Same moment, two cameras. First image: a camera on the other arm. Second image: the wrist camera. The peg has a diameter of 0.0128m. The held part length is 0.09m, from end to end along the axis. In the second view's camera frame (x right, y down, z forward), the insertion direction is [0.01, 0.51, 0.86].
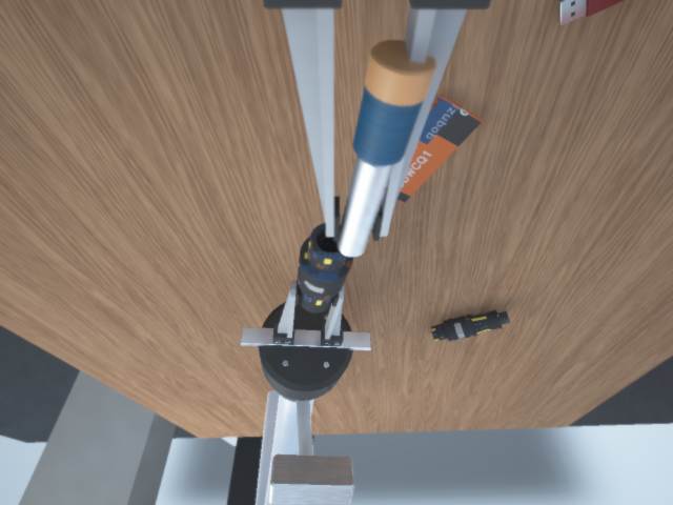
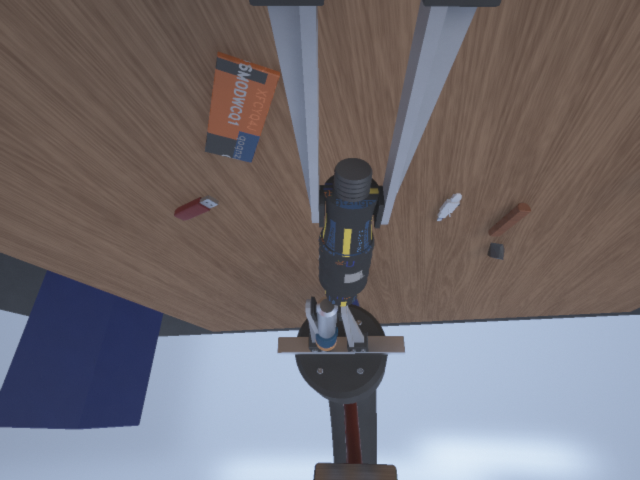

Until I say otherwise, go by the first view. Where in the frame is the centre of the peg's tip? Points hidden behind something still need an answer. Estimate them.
(350,247)
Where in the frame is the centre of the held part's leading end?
(330,240)
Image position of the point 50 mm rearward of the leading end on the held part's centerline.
(320,279)
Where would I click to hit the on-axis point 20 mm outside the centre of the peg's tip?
(344,271)
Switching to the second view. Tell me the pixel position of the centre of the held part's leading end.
(341,292)
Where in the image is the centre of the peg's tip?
(327,305)
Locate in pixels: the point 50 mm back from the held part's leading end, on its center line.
(346,236)
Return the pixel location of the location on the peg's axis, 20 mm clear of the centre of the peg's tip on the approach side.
(327,293)
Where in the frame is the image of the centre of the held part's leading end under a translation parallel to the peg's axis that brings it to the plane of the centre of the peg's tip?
(341,295)
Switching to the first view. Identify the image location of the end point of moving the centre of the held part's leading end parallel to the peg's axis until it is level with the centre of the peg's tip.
(332,233)
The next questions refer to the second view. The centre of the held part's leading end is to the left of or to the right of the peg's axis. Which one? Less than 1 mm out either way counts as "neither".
right
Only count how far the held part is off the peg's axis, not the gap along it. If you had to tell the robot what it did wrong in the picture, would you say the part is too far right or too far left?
I'd say it's too far right.
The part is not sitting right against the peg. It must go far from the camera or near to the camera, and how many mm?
Near to the camera, by 7.3 mm.
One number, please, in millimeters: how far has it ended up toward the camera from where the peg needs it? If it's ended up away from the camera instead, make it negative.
-7.3 mm
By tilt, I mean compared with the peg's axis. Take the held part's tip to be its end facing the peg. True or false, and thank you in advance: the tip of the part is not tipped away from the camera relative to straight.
True
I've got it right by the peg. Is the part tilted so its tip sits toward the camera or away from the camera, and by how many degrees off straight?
Tip toward the camera, 10°
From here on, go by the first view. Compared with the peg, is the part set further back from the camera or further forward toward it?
Further back
